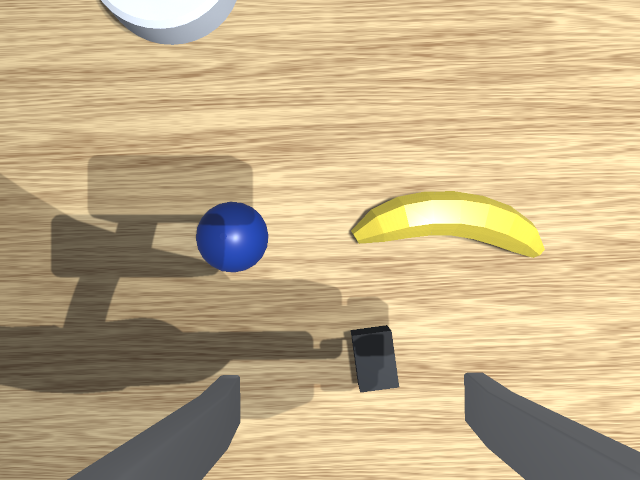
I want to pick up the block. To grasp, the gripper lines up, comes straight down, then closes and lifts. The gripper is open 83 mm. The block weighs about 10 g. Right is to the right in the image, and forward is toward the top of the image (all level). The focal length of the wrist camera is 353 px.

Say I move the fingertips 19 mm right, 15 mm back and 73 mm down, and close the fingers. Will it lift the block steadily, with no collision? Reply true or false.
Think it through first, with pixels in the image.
Open fingertips: (303, 370) and (447, 368)
Their height above the table: 21 mm
Way in: clear.
Between the pads: nothing. They close 6 mm short of it.
Answer: false
